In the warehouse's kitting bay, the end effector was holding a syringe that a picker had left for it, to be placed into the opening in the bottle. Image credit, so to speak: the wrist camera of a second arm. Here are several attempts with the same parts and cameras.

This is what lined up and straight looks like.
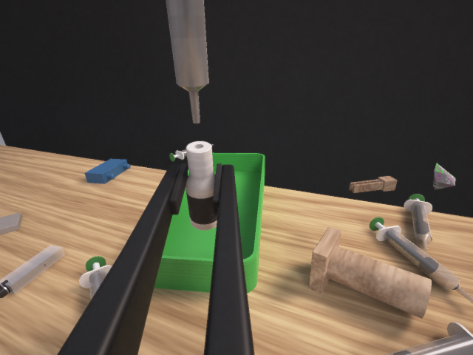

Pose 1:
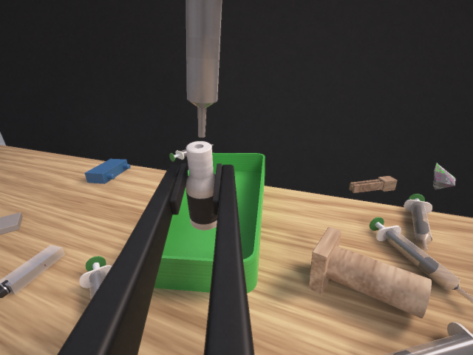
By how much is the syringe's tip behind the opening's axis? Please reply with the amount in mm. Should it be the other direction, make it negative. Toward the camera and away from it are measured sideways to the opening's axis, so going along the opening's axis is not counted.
0.7

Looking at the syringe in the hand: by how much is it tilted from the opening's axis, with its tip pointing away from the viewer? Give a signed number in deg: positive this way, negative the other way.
-3
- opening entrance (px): (198,146)
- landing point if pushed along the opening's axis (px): (202,145)

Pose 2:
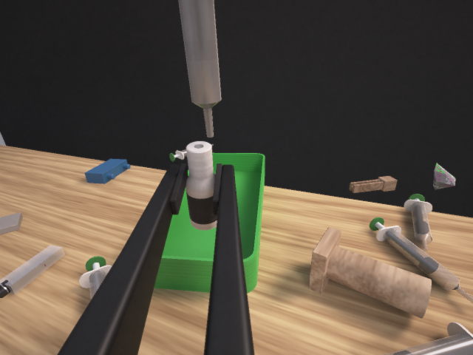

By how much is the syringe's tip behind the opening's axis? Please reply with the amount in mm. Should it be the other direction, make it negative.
2.7

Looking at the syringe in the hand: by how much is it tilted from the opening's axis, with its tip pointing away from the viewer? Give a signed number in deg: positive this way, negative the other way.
-4
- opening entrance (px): (198,146)
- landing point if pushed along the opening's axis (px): (210,142)

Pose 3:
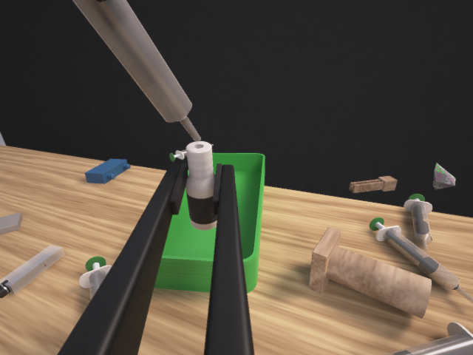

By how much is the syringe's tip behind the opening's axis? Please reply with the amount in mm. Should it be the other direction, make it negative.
0.0

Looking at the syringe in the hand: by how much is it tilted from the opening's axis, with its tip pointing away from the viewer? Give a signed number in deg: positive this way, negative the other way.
13
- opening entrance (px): (198,146)
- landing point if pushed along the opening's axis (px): (198,146)

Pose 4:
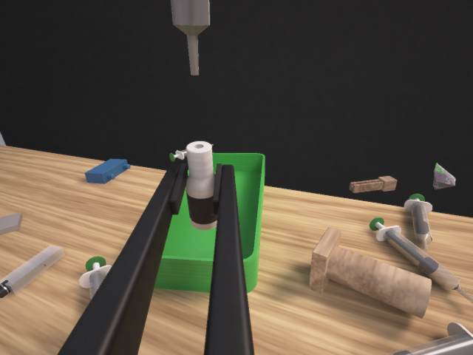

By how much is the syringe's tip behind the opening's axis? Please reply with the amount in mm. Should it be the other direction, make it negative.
-2.2

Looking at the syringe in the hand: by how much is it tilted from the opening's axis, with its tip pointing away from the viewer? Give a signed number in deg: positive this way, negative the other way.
0
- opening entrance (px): (198,146)
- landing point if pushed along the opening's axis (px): (201,148)

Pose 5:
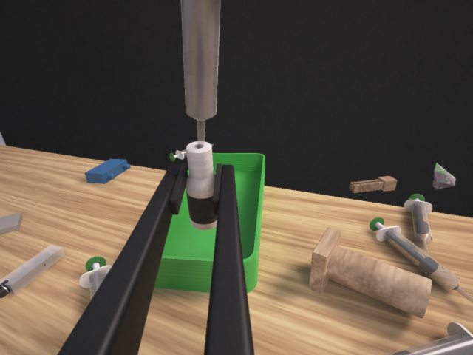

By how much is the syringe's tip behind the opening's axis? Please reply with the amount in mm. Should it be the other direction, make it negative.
0.0

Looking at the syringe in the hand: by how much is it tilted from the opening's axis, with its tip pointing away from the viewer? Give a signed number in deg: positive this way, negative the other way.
7
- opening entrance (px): (198,146)
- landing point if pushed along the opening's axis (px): (201,146)

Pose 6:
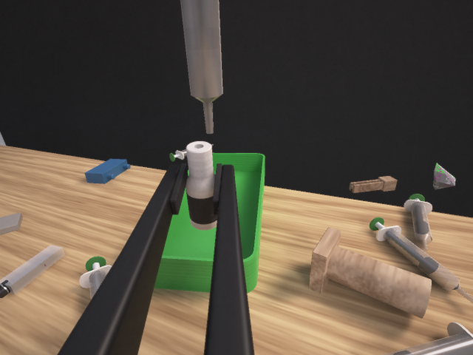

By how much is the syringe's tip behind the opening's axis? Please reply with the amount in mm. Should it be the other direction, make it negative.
-3.5

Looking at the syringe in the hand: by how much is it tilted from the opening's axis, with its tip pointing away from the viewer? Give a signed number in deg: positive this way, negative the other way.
-1
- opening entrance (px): (198,146)
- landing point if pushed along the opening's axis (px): (211,149)
